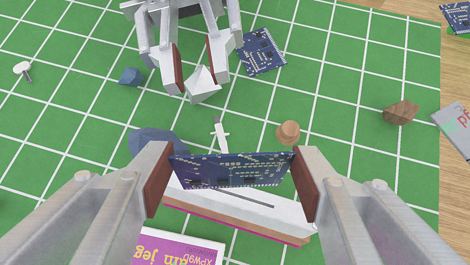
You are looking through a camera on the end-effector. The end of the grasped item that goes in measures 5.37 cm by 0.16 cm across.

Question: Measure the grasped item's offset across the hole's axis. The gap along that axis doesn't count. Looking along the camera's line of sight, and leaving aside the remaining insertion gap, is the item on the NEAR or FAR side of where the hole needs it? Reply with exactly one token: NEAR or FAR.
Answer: NEAR
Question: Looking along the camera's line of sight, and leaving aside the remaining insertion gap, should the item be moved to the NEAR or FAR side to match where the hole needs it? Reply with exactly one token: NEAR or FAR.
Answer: FAR
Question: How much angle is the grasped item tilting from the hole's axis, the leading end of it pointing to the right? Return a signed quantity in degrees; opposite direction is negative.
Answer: 1
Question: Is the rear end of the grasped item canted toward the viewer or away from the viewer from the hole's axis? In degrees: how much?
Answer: 1° toward
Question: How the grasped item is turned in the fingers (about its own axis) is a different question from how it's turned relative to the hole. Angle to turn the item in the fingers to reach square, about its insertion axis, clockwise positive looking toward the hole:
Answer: +4°
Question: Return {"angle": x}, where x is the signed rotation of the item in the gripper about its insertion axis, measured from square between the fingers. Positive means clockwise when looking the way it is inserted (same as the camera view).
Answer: {"angle": -4}
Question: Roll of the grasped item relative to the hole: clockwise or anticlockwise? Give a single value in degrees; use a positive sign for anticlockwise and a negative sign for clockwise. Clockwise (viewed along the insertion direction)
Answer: 20
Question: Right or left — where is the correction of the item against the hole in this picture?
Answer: Right
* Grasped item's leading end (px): (231, 186)
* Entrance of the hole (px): (234, 194)
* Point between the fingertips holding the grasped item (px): (232, 156)
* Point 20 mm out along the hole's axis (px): (235, 185)
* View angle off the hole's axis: 16°
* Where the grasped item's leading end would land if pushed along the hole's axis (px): (230, 198)
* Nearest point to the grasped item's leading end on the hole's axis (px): (236, 182)
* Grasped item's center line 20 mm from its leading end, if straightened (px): (233, 174)
